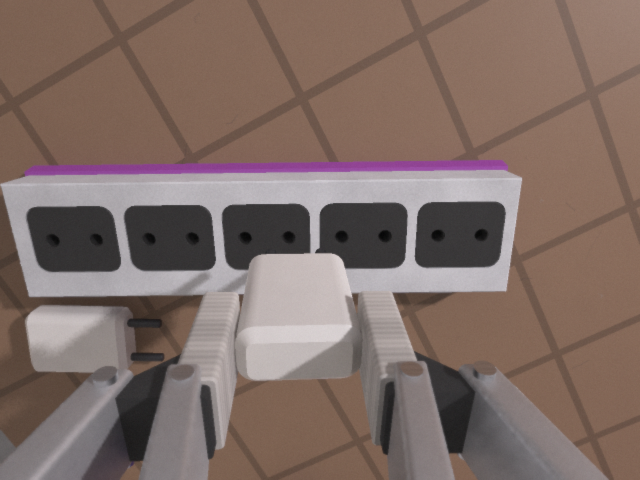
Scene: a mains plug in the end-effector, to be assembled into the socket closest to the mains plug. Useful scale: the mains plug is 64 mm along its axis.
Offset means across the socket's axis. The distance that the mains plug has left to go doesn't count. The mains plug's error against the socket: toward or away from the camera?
Toward

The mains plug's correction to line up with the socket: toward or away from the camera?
Away

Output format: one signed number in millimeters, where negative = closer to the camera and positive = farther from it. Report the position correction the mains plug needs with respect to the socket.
5.4

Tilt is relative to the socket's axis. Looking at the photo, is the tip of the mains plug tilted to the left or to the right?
To the left.

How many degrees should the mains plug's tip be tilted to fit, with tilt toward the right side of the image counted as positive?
5°

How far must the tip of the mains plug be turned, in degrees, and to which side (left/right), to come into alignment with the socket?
5 degrees, right

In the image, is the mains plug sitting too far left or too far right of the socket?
Right

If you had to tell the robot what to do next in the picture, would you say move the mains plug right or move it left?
I'd say move it left.

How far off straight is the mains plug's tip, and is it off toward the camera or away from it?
3°, toward the camera
